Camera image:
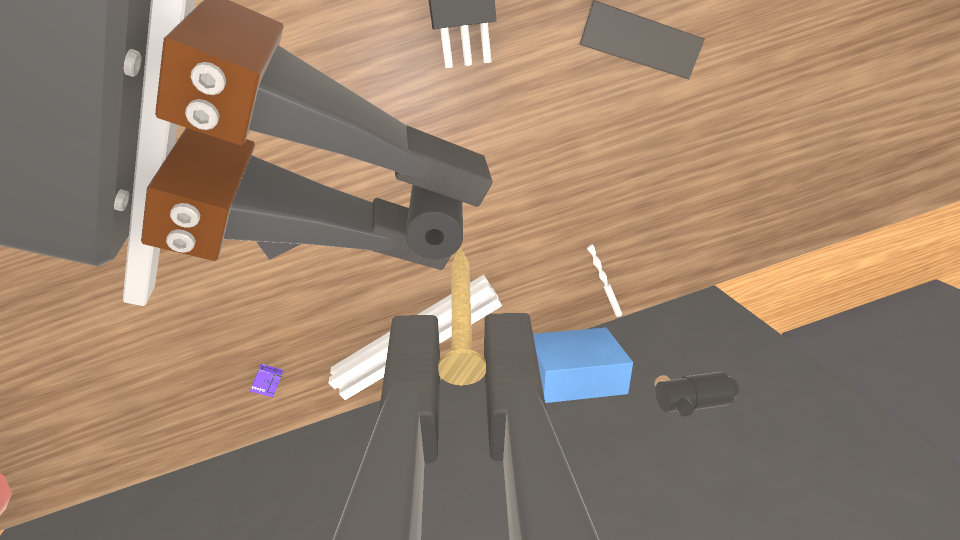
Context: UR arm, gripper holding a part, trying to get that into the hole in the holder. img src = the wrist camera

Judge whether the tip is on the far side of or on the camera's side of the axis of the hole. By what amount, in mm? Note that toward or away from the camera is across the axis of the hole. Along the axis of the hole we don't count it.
3.4 mm to the far side
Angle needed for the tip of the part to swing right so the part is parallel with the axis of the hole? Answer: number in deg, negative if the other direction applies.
0
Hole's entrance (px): (434, 237)
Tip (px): (460, 249)
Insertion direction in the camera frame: [-0.04, -0.62, 0.79]
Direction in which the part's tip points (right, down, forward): [-0.04, -0.62, 0.79]
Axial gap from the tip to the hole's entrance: 0.5 mm
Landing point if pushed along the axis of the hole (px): (460, 247)
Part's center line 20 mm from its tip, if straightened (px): (460, 297)
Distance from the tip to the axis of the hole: 7.7 mm
